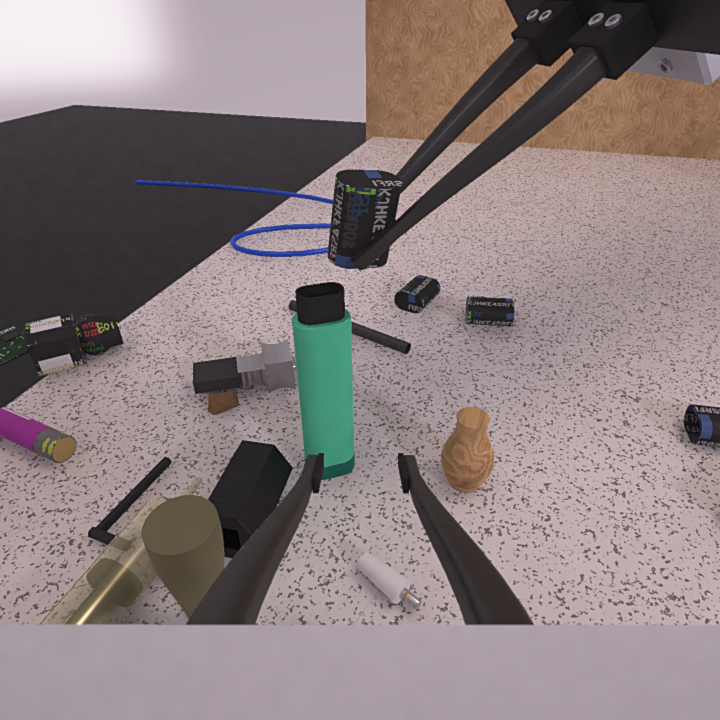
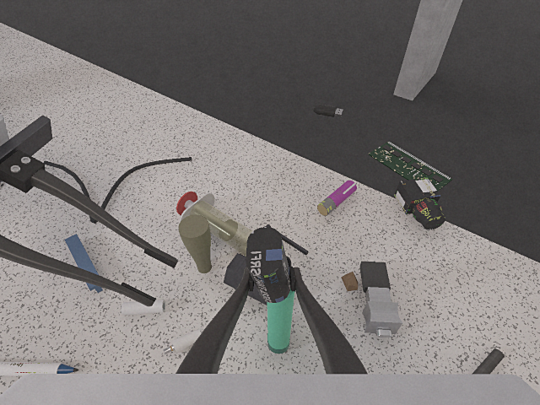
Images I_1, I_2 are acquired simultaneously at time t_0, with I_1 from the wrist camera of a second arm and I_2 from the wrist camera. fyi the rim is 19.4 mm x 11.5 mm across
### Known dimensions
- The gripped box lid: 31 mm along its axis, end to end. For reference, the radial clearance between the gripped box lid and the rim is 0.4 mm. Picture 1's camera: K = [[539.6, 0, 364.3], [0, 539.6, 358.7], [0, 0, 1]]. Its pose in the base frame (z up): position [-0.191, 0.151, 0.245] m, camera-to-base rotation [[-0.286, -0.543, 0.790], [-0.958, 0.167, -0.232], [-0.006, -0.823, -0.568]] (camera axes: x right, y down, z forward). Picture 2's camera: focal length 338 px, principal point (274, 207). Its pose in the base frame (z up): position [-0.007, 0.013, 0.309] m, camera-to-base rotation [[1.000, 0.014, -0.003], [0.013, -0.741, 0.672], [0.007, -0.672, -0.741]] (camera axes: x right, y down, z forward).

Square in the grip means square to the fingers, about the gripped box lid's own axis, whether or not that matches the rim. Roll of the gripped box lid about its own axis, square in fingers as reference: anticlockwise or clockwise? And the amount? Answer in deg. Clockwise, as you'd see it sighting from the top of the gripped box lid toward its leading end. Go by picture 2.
0 degrees
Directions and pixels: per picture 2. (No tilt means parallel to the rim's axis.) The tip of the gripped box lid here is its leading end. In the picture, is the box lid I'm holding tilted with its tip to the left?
No
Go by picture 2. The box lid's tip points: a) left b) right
b
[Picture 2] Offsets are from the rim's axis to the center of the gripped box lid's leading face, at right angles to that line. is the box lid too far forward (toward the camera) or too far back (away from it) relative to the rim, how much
too far forward, 14.7 mm
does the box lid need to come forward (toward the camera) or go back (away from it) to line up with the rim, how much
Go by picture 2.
back, 14.7 mm
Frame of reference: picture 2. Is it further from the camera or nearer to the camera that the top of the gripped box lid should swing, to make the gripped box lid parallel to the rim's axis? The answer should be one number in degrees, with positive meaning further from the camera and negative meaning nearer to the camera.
+6
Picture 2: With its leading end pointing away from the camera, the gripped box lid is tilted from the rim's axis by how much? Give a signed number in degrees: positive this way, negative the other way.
+6
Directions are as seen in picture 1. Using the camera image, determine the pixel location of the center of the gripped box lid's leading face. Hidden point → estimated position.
(357, 258)
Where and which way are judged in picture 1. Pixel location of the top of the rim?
(319, 290)
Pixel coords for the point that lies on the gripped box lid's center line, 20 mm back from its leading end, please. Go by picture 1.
(364, 209)
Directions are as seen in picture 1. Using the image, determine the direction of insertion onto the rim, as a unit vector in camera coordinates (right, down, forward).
[0.01, 0.82, 0.57]
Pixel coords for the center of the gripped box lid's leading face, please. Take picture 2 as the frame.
(274, 280)
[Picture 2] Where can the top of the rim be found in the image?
(281, 269)
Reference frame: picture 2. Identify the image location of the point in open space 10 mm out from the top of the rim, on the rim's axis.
(281, 259)
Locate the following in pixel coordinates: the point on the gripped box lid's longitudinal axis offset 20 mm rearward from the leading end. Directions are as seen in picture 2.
(268, 262)
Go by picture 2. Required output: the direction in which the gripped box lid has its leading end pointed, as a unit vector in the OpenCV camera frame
[0.14, 0.58, 0.80]
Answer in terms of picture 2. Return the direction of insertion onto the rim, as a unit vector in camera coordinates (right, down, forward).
[-0.01, 0.67, 0.74]
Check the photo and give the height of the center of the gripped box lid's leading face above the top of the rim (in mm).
13.2
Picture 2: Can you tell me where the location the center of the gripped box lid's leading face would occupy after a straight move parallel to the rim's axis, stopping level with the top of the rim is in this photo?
(274, 293)
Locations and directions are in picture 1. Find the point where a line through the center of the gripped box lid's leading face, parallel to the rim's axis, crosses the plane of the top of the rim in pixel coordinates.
(358, 288)
